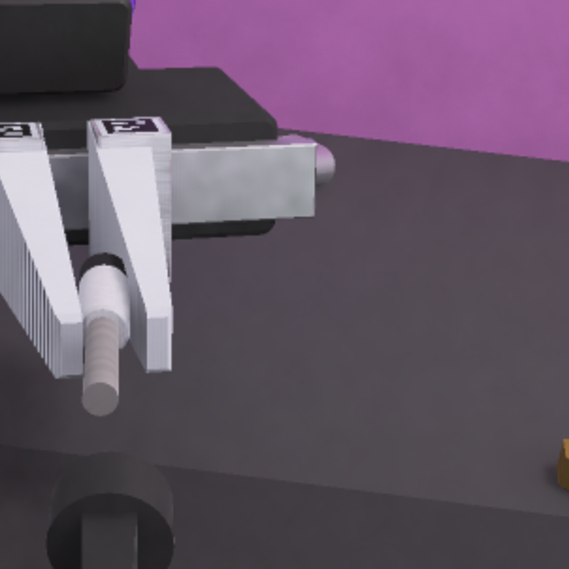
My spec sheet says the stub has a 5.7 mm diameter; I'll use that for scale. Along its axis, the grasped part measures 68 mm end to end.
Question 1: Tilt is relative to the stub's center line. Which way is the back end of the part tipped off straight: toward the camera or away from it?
The back end is tipped away from the camera.
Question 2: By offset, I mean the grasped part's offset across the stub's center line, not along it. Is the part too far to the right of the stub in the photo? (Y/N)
Y
